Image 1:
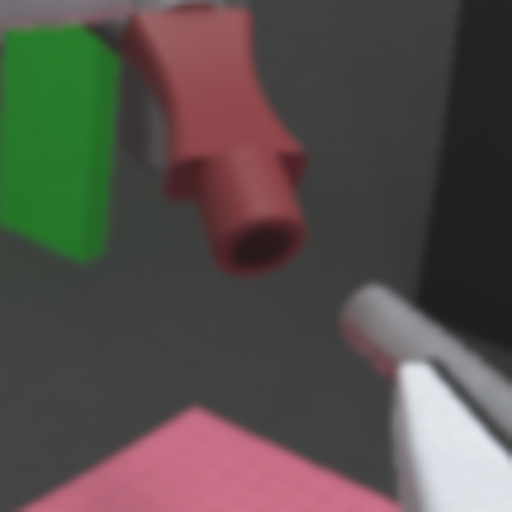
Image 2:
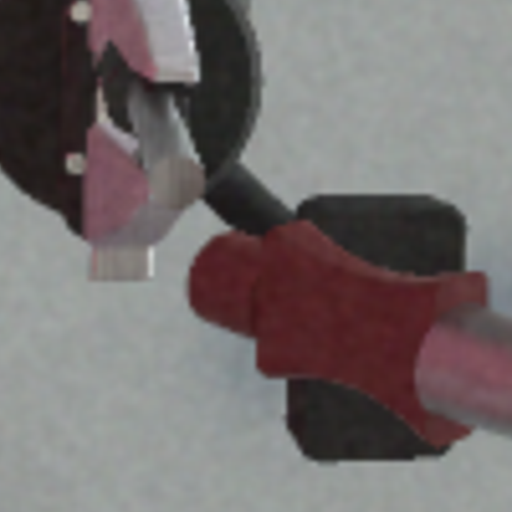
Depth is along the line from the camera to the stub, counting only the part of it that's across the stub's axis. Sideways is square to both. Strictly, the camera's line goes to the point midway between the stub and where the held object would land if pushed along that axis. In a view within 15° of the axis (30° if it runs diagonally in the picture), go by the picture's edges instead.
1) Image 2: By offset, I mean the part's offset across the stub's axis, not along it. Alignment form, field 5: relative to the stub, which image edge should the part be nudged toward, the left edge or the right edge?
Left edge

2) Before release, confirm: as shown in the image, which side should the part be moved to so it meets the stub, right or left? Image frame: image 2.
Left

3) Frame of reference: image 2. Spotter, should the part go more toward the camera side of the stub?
Yes

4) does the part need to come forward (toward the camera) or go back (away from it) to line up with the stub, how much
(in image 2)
forward, 9.9 mm

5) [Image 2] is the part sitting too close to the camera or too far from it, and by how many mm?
too far from the camera, 9.9 mm

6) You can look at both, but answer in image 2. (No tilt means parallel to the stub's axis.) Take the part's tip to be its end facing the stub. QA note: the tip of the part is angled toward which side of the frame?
Left
